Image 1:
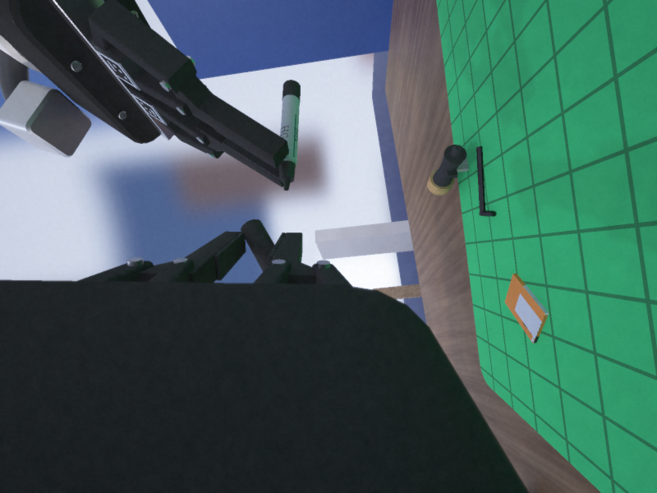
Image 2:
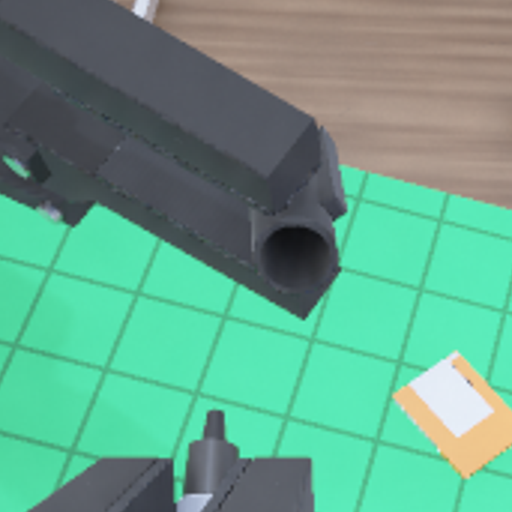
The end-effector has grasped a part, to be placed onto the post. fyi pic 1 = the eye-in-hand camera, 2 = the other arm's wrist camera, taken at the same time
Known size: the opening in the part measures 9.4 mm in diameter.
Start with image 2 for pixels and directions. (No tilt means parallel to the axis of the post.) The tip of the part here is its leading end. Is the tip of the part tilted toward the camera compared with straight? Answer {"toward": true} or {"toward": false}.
{"toward": true}
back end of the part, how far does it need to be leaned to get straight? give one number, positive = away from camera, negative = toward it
-33°
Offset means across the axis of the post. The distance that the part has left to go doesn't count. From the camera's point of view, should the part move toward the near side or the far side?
Toward the far side.
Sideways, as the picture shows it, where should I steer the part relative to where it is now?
Further left
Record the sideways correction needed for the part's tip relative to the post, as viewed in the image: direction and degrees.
Left, 3°
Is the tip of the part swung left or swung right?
It's swung right.
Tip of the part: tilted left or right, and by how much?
Right by 3°
